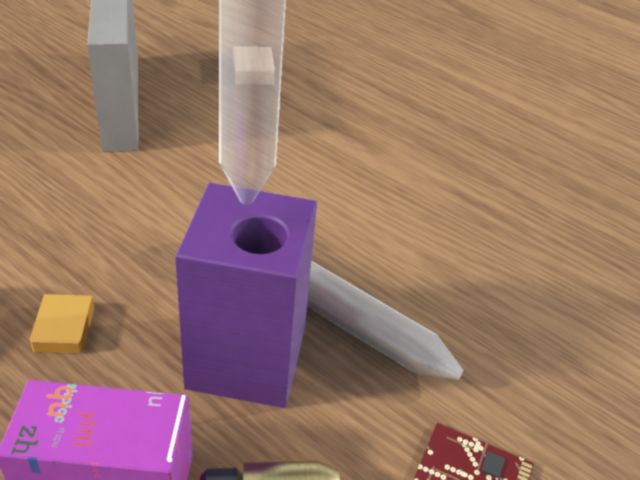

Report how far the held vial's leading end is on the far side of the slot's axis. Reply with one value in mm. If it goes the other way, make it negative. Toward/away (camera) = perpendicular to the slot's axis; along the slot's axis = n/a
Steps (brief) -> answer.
Lower end at (246, 200), slot at (259, 233)
Gap along the axis ≈ 12.1 mm
Pushed straight in, it lands at (246, 228)
Its miss has a component of 5.0 px farther from the camera
Scale that way ≈ 2.04 px/mm
Offset = 5.0 / 2.04 = 2.5 mm
Answer: 2.5

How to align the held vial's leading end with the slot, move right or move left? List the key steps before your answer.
Lower end at (246, 200), slot at (259, 233)
Gap along the axis ≈ 12.1 mm
Pushed straight in, it lands at (246, 228)
Its miss has a component of 13.8 px left
Scale that way ≈ 3.04 px/mm
Offset = 13.8 / 3.04 = 4.5 mm
Answer: Right
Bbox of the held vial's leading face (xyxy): [240, 195, 253, 204]
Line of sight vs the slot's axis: 48°
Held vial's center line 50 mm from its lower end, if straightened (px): (249, 61)
